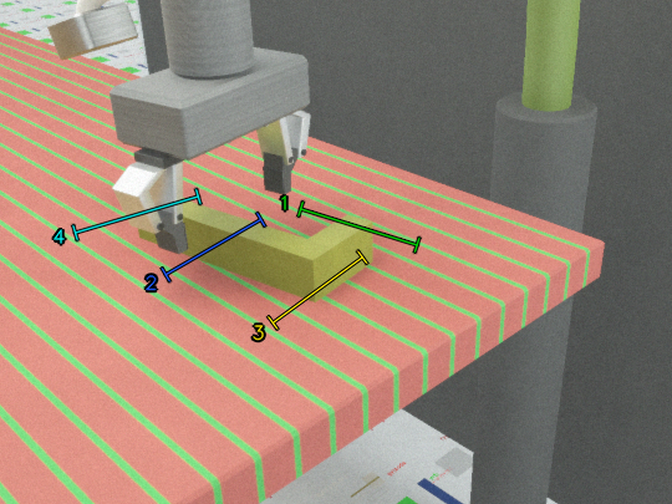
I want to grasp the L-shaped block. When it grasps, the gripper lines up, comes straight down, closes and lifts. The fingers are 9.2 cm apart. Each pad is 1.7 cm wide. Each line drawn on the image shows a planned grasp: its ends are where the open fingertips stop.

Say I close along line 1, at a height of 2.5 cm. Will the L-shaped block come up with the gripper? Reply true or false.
true
